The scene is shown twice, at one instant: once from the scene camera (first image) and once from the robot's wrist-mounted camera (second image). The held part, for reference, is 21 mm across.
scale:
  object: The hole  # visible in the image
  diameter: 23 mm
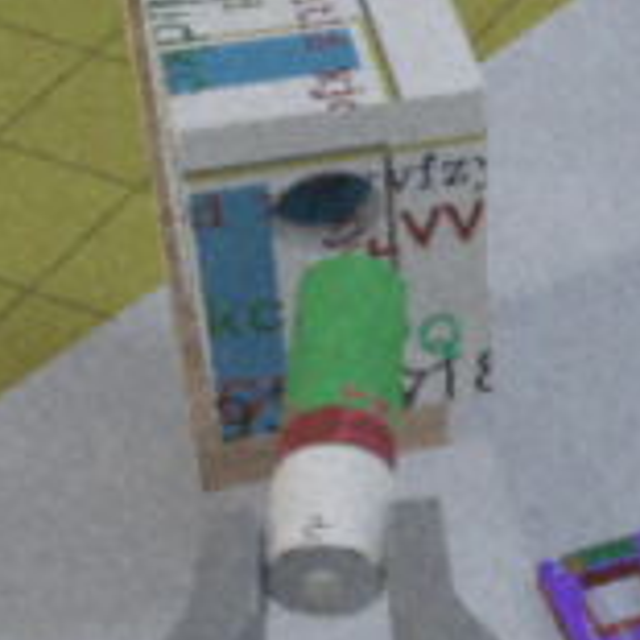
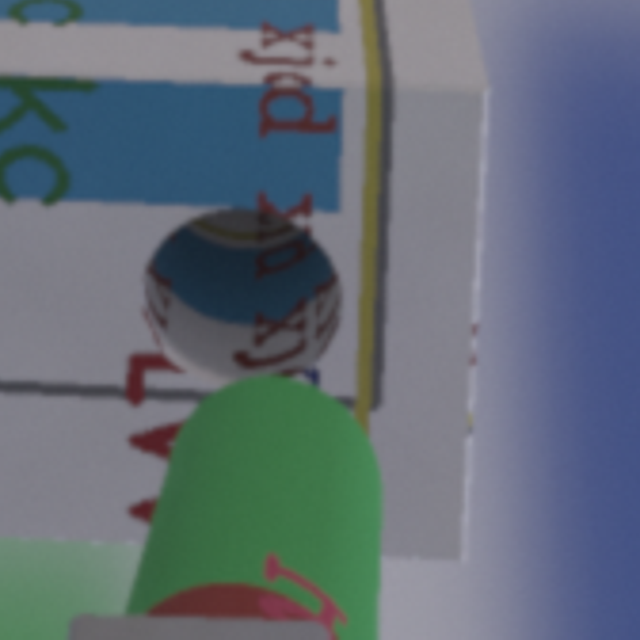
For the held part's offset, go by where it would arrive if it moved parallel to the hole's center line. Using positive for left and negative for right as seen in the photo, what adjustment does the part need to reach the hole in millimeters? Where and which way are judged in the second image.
+3.9 mm

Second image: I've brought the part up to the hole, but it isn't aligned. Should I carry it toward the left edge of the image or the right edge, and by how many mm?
The left edge, 3.9 mm

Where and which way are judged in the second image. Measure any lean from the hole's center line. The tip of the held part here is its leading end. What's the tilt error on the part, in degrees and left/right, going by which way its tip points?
4° right

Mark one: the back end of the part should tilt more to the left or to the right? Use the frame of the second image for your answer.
right

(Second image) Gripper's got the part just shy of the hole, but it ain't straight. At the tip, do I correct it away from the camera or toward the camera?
Toward

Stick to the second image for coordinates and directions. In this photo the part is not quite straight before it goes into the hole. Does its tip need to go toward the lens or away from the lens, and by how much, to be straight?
Toward the lens, 15°
